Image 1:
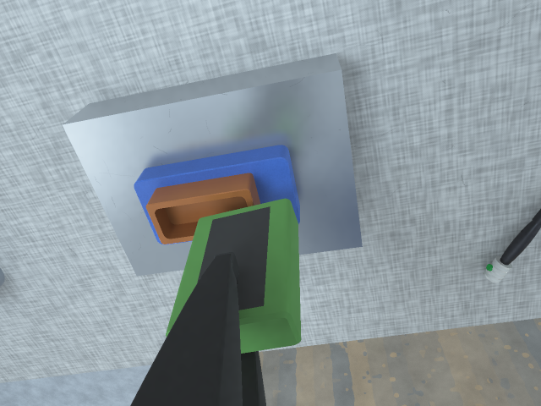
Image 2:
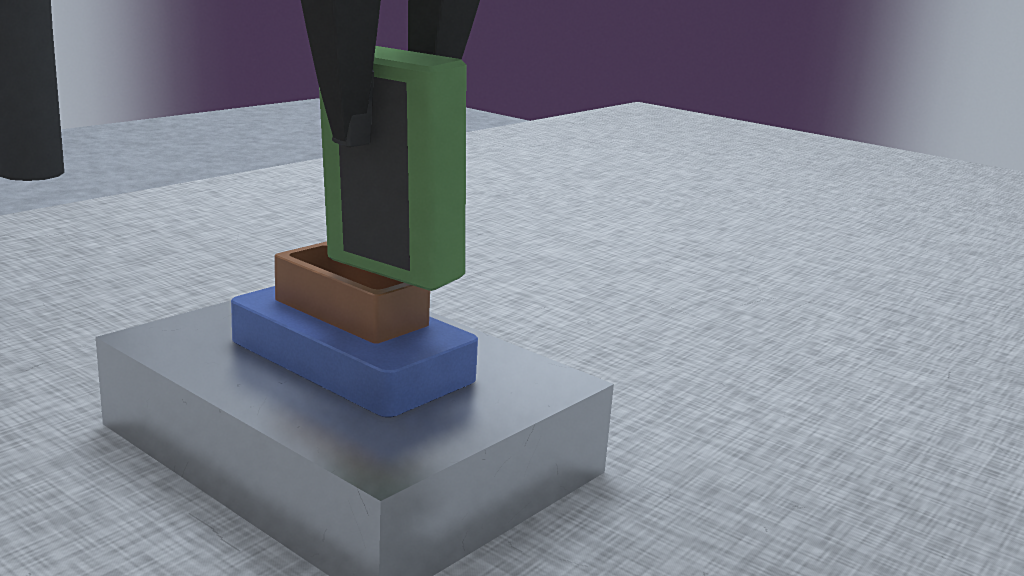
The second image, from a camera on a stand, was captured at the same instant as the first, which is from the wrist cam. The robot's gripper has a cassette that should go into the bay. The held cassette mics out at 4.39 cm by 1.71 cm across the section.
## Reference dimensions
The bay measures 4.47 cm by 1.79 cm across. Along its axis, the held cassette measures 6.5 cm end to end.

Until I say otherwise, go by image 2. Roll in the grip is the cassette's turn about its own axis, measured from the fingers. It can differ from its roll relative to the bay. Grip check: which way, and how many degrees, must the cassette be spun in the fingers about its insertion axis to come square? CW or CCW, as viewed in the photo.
CW 5°
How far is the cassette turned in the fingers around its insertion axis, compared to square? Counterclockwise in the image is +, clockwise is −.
5°
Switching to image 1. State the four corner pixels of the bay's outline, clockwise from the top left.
(152, 209), (244, 195), (253, 227), (165, 239)
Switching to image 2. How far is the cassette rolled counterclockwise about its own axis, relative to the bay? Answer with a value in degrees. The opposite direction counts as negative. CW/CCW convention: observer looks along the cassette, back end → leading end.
5
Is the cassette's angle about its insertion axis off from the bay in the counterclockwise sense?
Yes.
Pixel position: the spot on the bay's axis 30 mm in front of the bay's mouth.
(351, 175)
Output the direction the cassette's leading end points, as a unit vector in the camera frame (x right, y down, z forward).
[-0.02, 0.92, 0.39]
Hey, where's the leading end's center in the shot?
(395, 268)
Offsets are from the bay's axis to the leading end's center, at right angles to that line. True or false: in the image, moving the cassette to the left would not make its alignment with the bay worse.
True
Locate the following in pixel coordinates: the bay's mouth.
(351, 266)
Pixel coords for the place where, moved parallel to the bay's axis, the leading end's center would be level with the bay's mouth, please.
(395, 285)
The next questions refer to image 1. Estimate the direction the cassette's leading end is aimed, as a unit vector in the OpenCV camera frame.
[0.04, -0.59, 0.81]
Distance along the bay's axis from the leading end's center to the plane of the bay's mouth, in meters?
0.006 m
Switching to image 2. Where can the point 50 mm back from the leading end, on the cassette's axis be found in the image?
(391, 107)
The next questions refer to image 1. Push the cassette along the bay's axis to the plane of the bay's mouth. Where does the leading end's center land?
(249, 214)
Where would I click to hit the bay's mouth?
(203, 218)
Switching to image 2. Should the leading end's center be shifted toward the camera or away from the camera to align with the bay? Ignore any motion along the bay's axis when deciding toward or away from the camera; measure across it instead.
Away
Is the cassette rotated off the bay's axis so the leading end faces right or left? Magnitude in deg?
Right, 3 degrees
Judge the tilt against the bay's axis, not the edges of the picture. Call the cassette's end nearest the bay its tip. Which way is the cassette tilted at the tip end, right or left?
Right
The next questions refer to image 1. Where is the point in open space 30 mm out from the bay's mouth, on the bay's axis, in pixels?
(189, 258)
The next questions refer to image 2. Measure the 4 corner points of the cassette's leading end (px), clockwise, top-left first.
(330, 259), (362, 247), (462, 277), (432, 291)
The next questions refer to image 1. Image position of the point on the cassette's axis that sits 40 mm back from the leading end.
(239, 285)
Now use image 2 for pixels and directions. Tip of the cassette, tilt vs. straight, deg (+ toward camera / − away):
-2°
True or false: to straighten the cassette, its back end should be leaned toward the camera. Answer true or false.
false
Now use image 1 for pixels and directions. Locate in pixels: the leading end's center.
(248, 221)
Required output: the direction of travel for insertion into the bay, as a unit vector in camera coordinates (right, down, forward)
[0.06, -0.54, 0.84]
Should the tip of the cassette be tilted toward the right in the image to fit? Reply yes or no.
yes
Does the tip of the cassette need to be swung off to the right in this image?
Yes.
